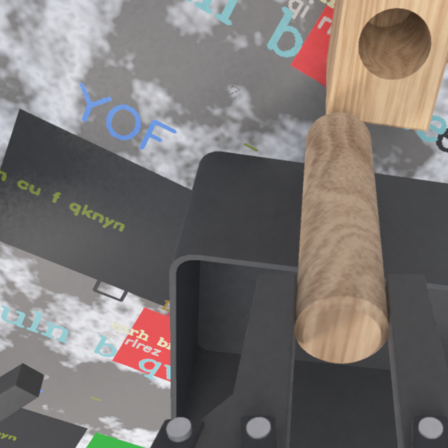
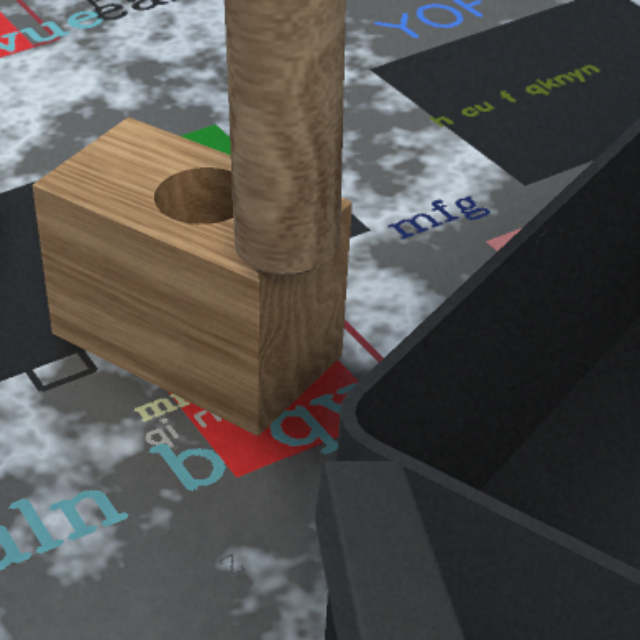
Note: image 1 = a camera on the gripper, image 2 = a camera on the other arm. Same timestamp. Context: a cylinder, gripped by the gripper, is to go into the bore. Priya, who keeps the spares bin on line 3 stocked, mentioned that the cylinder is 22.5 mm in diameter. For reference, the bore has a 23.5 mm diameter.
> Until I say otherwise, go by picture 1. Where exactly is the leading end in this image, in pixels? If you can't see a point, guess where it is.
(338, 139)

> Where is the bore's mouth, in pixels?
(394, 45)

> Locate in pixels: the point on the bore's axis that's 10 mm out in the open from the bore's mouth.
(397, 58)

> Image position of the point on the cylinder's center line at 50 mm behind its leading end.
(340, 224)

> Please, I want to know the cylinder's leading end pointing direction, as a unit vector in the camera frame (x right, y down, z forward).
[0.00, -0.66, 0.75]

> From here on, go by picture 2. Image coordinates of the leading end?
(287, 249)

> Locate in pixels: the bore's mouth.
(203, 195)

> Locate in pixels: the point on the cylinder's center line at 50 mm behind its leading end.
(285, 32)

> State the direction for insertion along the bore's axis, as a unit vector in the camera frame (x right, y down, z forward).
[0.09, 0.70, 0.71]

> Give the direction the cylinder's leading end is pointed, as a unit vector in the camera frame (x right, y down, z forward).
[0.11, 0.71, 0.70]

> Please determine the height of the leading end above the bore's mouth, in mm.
6 mm

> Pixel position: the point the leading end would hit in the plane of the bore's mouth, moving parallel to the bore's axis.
(286, 272)

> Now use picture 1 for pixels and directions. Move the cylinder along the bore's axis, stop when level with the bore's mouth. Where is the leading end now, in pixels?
(338, 130)

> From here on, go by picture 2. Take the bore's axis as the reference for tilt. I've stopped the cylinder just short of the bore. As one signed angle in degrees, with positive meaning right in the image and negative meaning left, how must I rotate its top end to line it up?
2°

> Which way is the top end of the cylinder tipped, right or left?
It's tipped left.

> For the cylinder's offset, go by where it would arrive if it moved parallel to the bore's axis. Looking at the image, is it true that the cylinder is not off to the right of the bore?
No

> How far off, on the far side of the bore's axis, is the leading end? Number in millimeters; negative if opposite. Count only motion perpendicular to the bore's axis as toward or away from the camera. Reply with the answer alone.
-30

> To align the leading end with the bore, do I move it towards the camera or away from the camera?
away

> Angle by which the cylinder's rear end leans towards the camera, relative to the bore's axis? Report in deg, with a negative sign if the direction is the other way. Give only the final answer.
-1

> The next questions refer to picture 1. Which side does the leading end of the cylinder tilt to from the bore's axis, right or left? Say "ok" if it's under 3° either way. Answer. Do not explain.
ok

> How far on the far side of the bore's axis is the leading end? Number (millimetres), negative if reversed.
29

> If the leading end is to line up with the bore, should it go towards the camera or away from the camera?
towards
